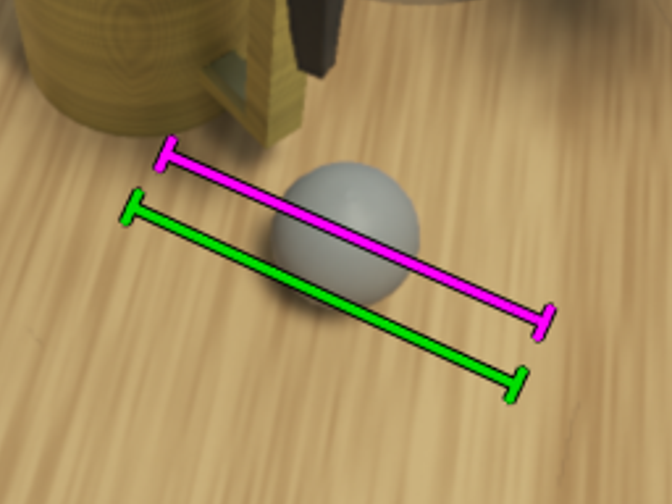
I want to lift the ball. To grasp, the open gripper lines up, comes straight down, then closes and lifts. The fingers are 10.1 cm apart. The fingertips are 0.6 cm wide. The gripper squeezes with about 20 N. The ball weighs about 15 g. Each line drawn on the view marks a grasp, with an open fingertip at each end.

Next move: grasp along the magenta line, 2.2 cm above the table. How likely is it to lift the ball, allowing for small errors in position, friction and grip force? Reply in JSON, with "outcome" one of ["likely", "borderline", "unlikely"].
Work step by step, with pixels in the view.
Open fingertips: (165, 153) and (544, 322)
Way in: clear.
The fingers overlap it by 1.5 cm from their tips.
Width at the pads: 3.5 cm
Once gripped, the pads press on it about 10° from head-on.
Weight: about 15 g
Center of mass: (345, 235), 0.2 cm horizontally from the middle of where it's gripped
The pads can hold that.
Answer: {"outcome": "likely"}
